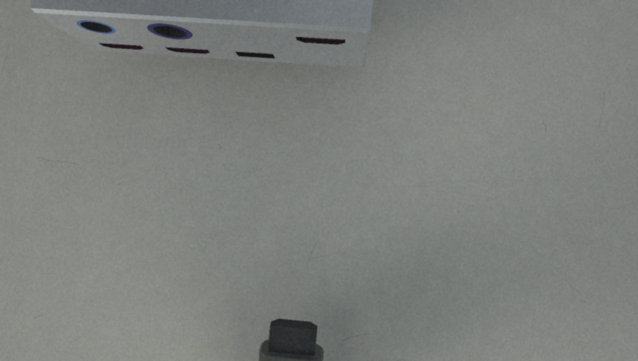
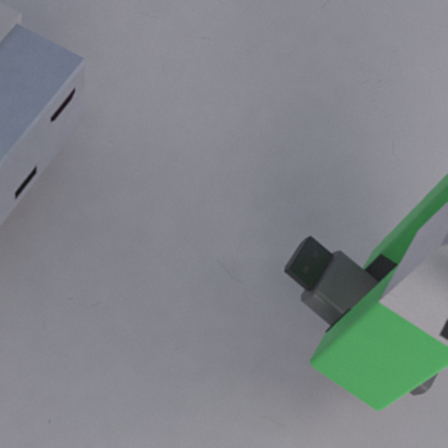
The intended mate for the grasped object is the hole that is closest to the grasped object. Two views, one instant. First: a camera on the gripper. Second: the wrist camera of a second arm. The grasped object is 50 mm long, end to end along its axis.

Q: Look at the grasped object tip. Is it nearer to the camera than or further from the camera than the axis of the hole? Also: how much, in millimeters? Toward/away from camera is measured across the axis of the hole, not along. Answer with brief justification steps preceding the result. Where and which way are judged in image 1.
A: Image 1: tip at (294, 323), hole at (320, 40)
Image 2: tip at (295, 253), hole at (63, 106)
Let g be the gap along the axis, d the offset away from image 1's camera, and s the offset to the right in image 1
s ≈ -1.2 mm
In image 1 it looks 81.7 mm out along the axis: 0.95 g + 0.32 d = 81.7
In image 2 it looks 5.4 mm across the axis (down is positive): 0.55 d - 0.83 s = 5.4
Solving: g = 83.3 mm, d = 8.0 mm
Answer: 8.0 mm further

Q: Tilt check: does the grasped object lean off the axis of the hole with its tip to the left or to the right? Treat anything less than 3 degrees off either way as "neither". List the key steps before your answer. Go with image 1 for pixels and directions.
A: Tip at (294, 323)
10 mm back along its center line: (291, 352)
If it were straight, that would be at (291, 357)
The difference has a component of 0.3 px to the left
At about 3.33 px/mm, that's 0.3 / 3.33 = 0.1 mm
Its back end leans asin(0.1 / 10) = 1° that way, so its tip points to the right
Answer: neither

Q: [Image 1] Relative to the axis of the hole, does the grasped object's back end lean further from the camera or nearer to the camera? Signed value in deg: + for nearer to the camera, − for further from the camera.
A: -21

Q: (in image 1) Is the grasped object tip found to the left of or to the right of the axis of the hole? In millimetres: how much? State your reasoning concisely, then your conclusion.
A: Tip at (294, 323), hole at (320, 40)
Gap along the axis ≈ 83.6 mm
Pushed straight in, it lands at (316, 49)
Its miss has a component of 3.9 px to the left
Scale that way ≈ 3.33 px/mm
Offset = 3.9 / 3.33 = 1.2 mm
Answer: 1.2 mm left
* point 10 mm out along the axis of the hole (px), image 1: (318, 74)
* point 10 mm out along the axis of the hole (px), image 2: (88, 120)
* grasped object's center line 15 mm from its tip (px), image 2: (335, 287)
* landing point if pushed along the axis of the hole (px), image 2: (60, 123)

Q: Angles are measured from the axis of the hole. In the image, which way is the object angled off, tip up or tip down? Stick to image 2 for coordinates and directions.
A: Tip up

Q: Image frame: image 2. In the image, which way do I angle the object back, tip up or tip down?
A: Tip down
